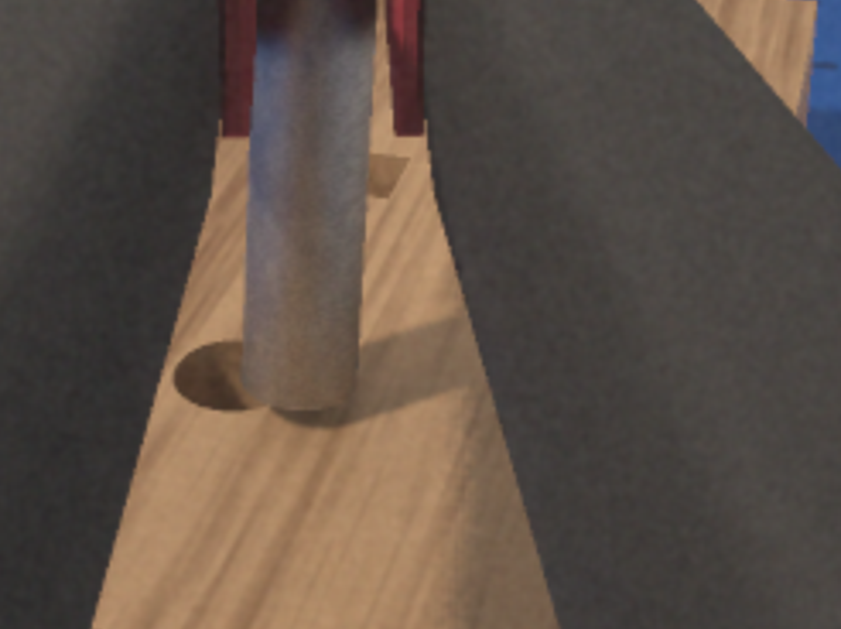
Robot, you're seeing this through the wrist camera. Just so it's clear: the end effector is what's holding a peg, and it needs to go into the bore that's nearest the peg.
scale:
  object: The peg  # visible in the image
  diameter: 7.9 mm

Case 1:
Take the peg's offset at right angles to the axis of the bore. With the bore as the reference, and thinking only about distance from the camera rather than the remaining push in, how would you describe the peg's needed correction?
Further from the camera
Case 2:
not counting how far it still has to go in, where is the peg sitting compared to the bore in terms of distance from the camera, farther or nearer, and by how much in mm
nearer, 3 mm
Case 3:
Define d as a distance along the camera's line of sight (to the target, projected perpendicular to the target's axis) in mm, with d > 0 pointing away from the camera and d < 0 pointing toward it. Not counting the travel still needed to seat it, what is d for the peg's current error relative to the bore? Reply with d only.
-3
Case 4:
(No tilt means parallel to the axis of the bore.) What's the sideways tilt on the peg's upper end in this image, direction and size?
Right, 2.7°
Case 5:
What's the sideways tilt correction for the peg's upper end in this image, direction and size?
Left, 2.7°
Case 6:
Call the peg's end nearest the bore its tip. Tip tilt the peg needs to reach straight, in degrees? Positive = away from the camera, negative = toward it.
+2.7°
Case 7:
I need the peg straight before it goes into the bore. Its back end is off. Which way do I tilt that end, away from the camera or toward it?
Toward the camera.
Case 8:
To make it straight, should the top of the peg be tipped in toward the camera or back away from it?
It should be tipped 2.7 degrees in toward the camera.
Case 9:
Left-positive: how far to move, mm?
4 mm
